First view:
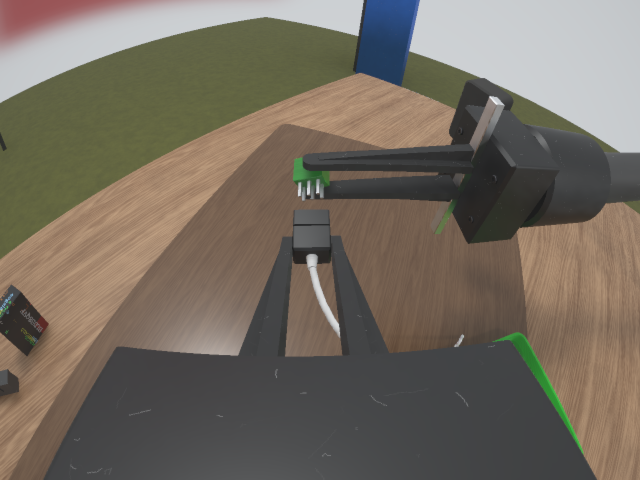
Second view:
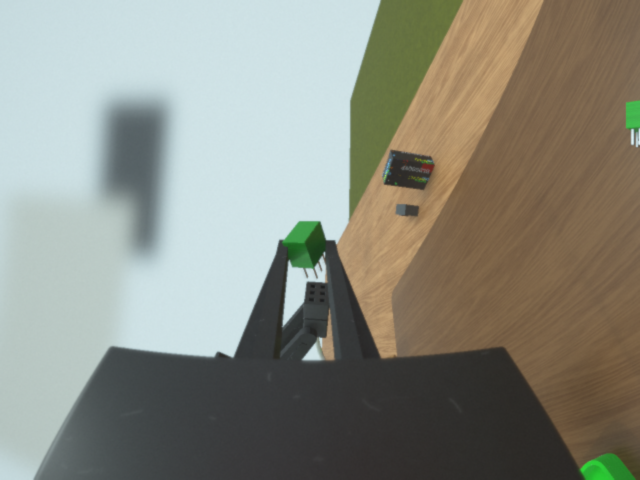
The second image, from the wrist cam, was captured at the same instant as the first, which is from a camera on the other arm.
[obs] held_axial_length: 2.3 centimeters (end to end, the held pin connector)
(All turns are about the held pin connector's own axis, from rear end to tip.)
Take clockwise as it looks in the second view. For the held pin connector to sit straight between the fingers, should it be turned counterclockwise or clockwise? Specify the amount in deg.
Counterclockwise, 25.8 deg
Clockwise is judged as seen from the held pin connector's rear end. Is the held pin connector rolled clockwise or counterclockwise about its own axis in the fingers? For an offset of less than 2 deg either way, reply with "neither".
Clockwise
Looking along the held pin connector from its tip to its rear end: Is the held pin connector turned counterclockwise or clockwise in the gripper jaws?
Counterclockwise
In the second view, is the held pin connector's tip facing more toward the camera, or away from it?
Away
